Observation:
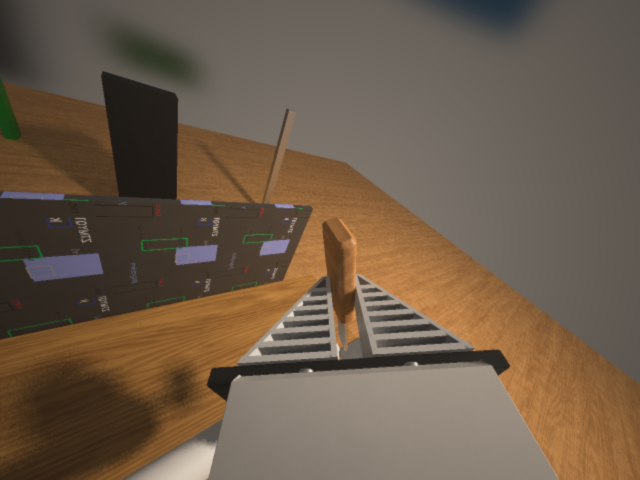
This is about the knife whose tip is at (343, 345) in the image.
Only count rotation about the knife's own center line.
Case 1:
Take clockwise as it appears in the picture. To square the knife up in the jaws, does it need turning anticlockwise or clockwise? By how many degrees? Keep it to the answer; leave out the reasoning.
Clockwise, 17°

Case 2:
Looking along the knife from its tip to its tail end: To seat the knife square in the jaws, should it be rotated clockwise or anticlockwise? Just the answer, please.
Anticlockwise
